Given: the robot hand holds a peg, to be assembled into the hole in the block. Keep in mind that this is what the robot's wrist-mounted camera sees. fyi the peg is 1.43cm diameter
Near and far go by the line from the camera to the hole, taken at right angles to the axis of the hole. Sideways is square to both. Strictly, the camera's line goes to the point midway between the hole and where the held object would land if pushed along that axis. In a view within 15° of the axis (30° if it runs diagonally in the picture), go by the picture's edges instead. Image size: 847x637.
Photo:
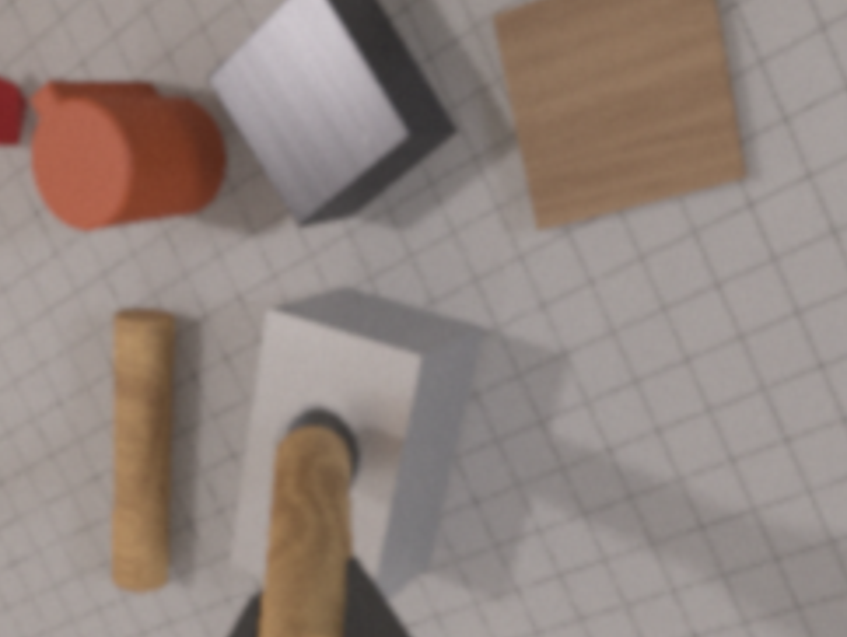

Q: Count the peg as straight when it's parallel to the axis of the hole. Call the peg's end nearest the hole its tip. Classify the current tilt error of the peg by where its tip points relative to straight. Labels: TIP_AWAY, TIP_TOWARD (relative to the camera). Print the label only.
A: TIP_AWAY
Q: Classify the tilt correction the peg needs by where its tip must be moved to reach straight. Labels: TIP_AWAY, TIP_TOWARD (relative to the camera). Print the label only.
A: TIP_TOWARD
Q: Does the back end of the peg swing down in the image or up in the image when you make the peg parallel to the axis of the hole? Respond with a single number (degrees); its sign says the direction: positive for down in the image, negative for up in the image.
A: -22
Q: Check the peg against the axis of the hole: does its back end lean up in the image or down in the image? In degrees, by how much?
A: 22 degrees down
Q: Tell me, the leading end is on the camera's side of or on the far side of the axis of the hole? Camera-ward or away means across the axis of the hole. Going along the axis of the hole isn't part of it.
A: camera's side
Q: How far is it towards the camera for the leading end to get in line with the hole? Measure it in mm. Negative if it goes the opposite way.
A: -4.3
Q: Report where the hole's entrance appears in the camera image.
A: (318, 452)
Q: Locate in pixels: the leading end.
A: (311, 461)
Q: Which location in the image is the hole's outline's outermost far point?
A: (286, 469)
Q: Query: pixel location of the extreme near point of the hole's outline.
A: (351, 434)
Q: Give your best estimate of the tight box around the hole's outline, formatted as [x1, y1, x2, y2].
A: [280, 410, 357, 493]
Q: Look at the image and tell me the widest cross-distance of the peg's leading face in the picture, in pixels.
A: 75
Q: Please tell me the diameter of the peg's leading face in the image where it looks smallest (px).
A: 67
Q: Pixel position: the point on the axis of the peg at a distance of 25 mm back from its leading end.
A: (310, 524)
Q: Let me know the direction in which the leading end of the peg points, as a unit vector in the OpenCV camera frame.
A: [0.01, -0.49, 0.87]
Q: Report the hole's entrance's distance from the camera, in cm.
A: 23.6 cm
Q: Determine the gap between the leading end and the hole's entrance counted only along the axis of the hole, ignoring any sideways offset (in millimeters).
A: 10.4
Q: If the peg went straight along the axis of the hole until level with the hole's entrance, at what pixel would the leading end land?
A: (336, 447)
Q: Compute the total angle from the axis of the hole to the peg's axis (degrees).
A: 29
